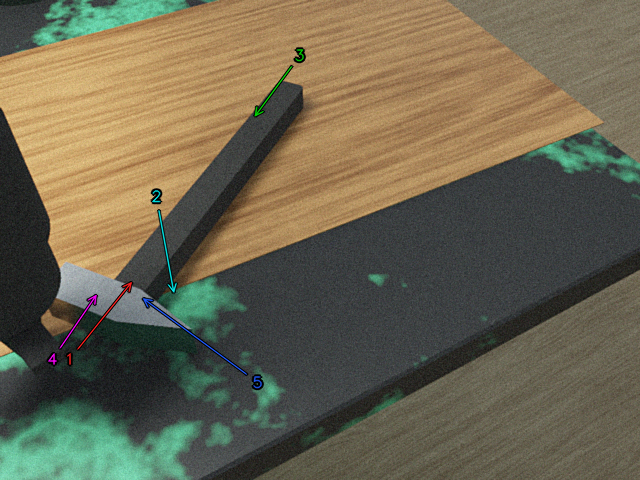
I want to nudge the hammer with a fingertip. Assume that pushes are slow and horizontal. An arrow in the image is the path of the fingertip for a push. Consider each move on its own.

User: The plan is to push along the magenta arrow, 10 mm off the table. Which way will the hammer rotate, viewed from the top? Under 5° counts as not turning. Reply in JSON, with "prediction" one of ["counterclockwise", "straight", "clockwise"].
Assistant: {"prediction": "clockwise"}

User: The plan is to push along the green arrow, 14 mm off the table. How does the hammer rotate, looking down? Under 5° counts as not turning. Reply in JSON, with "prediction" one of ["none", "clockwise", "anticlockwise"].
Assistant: {"prediction": "none"}

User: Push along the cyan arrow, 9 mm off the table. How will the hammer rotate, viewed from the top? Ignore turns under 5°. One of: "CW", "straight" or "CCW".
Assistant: CW
